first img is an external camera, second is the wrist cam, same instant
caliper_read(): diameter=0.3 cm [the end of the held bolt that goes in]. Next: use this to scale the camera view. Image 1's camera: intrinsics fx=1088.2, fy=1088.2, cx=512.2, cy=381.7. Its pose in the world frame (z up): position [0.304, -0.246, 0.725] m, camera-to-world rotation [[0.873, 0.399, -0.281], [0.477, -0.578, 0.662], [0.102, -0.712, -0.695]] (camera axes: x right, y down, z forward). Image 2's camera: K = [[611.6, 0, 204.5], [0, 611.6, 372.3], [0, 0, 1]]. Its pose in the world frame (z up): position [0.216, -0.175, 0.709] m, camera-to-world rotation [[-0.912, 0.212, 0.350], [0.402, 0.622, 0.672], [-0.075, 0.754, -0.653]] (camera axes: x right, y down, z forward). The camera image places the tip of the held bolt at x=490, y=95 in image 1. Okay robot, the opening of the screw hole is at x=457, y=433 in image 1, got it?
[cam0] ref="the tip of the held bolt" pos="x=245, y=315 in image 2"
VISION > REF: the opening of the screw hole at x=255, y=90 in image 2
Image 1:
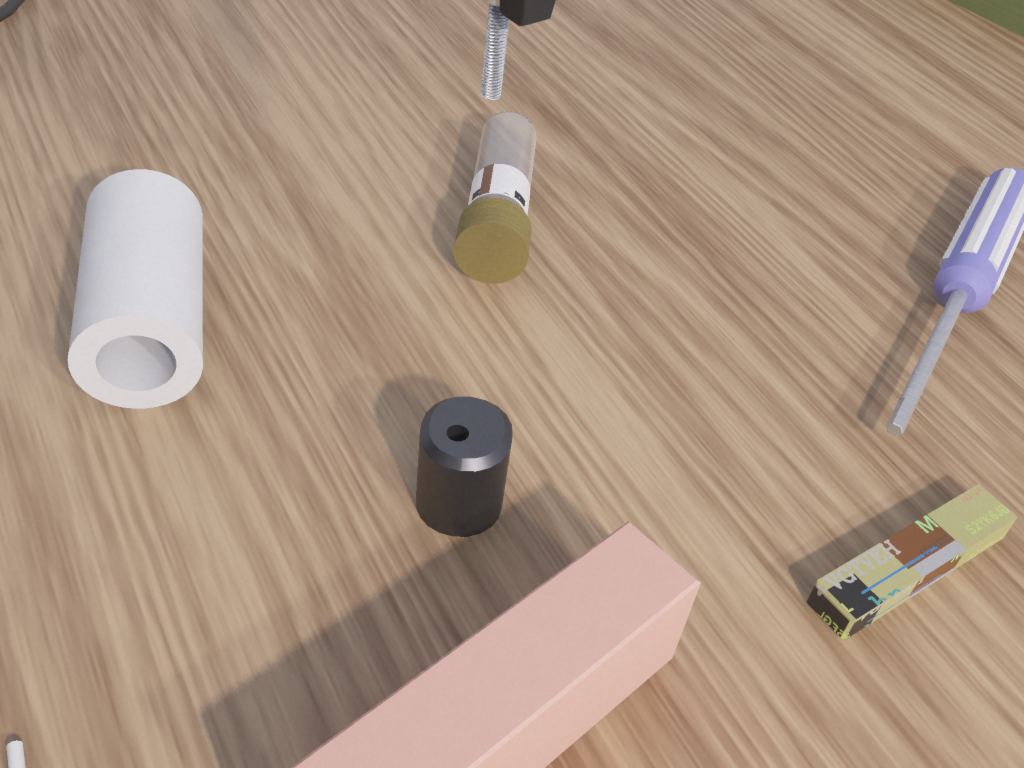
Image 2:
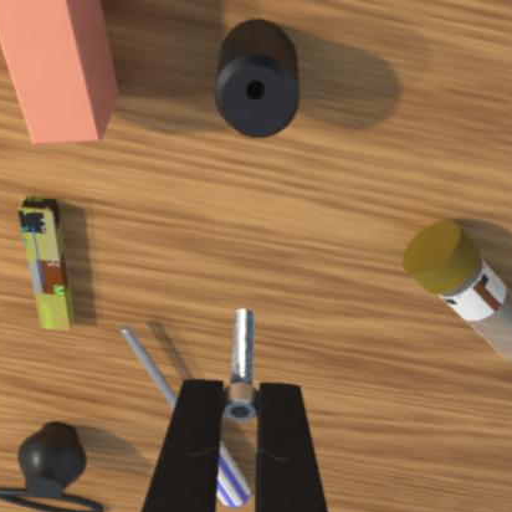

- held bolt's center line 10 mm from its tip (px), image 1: x=497, y=31
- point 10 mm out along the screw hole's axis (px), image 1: x=461, y=396
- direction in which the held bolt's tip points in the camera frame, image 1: [-0.10, 0.71, 0.70]
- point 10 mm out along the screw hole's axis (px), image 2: x=254, y=111
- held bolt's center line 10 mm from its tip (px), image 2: x=242, y=366
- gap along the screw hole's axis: 72.5 mm
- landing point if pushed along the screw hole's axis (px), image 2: x=255, y=90
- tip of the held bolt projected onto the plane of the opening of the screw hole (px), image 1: x=457, y=433
